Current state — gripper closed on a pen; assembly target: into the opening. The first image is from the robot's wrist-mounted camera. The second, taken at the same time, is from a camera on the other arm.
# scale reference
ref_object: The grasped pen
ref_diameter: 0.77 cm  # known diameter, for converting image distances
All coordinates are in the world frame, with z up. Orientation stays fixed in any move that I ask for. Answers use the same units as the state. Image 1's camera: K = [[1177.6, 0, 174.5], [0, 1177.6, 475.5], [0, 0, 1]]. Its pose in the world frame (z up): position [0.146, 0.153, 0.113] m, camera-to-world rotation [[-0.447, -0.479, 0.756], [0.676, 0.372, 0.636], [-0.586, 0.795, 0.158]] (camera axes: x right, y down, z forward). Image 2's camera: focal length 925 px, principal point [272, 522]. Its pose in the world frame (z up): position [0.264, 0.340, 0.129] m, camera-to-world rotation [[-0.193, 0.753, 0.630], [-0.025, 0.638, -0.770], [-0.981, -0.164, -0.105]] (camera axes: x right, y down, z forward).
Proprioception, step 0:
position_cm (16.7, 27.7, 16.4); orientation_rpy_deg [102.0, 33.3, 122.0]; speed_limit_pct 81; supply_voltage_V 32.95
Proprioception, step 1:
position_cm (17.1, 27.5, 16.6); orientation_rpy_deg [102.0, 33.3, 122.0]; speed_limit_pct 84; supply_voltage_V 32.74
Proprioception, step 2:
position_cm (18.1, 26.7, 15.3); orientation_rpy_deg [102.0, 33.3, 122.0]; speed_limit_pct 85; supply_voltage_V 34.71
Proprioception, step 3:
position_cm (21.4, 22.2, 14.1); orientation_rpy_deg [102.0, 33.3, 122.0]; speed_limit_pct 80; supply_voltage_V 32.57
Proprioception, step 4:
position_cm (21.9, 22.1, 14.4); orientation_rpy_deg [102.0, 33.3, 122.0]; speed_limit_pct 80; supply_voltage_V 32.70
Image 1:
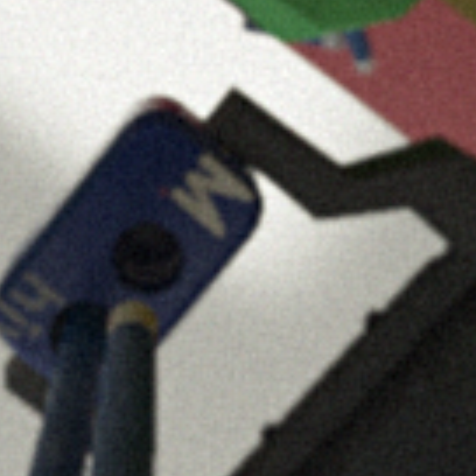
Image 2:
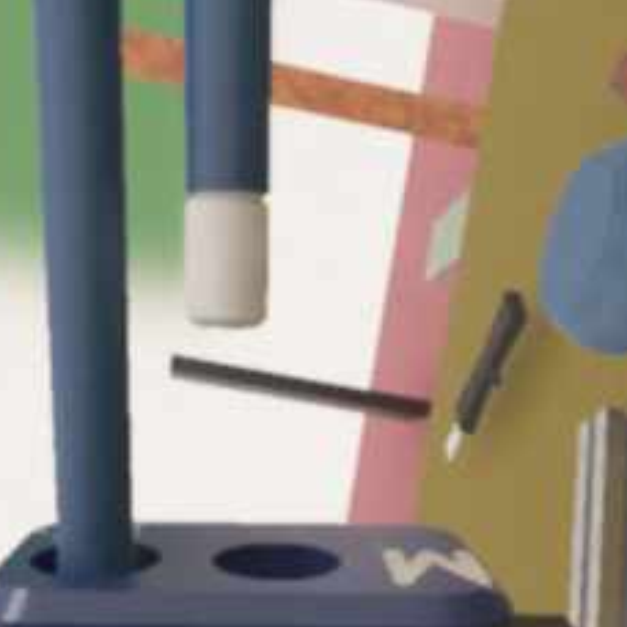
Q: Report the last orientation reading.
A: [102.0, 33.3, 122.0]
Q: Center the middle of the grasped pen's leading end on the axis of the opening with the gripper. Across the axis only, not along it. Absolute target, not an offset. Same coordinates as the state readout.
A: (21.9, 22.0, 13.9)
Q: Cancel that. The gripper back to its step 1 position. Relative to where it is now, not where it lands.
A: (-4.8, 5.4, 2.2)
